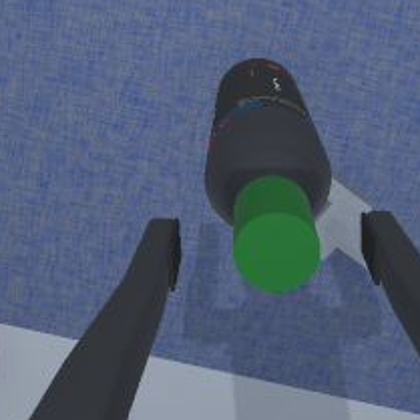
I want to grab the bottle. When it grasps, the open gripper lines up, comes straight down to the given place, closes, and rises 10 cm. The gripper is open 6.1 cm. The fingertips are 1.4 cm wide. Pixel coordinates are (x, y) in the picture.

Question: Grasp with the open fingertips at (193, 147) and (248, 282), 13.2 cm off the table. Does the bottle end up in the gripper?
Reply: No
